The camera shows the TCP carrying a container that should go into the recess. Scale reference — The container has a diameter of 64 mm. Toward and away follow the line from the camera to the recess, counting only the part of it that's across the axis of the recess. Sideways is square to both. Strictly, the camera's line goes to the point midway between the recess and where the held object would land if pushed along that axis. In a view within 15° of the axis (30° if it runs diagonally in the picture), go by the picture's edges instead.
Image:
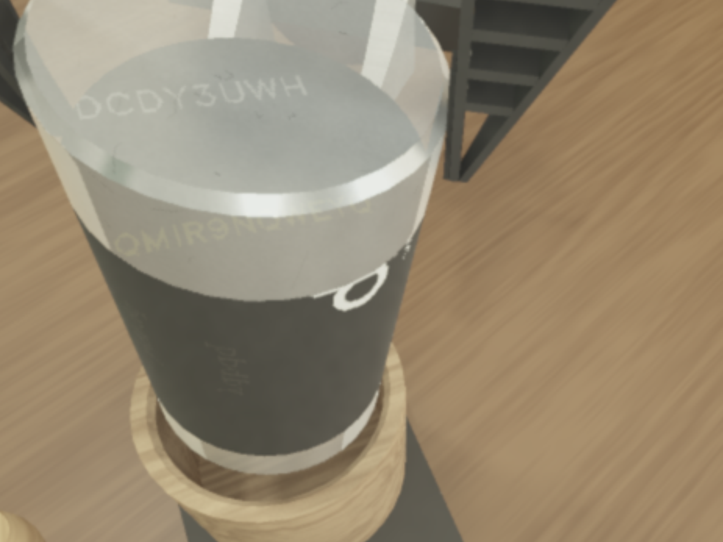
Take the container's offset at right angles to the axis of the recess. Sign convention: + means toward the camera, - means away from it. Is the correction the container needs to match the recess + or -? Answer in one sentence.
The correction is +.

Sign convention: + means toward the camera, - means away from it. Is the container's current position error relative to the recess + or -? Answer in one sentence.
The error is -.

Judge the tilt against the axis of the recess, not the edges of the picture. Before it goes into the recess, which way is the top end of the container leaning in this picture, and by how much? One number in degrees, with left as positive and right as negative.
-8°

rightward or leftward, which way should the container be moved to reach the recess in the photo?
leftward

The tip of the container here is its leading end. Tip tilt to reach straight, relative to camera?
5° toward the camera.

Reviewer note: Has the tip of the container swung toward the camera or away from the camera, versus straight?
The tip has swung 5° away from the camera.
